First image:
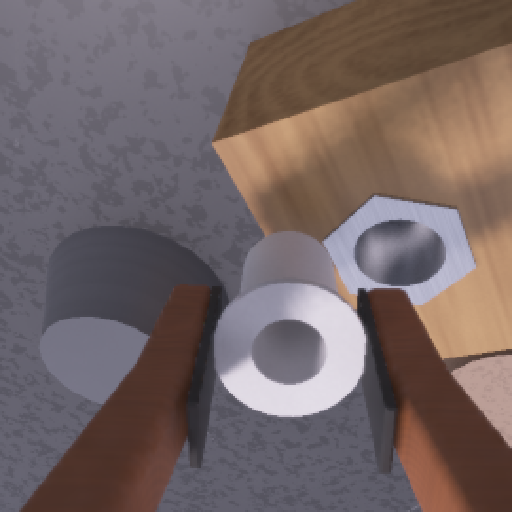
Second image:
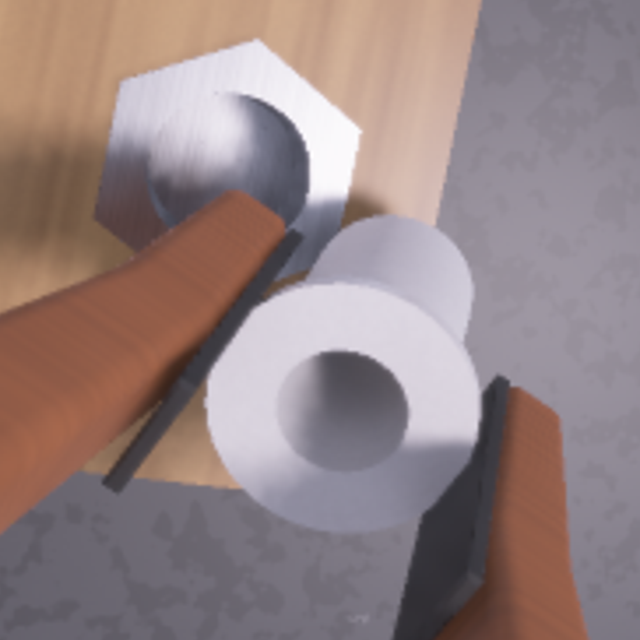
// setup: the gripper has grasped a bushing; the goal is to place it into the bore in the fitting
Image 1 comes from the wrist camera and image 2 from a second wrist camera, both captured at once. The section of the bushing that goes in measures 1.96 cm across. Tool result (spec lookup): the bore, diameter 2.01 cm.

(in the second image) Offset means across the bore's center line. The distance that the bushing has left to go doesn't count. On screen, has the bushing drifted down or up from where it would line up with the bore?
Down
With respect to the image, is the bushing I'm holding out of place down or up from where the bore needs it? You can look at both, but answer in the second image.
down
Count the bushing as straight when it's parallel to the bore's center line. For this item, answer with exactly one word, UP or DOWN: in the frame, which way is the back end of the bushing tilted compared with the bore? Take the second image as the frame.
DOWN
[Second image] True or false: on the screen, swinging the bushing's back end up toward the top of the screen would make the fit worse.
False
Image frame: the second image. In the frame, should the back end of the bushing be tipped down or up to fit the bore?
up
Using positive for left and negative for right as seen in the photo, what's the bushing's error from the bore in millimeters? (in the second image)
-19 mm
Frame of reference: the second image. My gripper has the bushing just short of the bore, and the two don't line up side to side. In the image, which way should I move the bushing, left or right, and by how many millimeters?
Left, 19 mm
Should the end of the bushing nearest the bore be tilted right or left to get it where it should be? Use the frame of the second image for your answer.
left
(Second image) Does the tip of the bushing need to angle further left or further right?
Further left
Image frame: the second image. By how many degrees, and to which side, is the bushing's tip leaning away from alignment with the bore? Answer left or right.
18 degrees, right
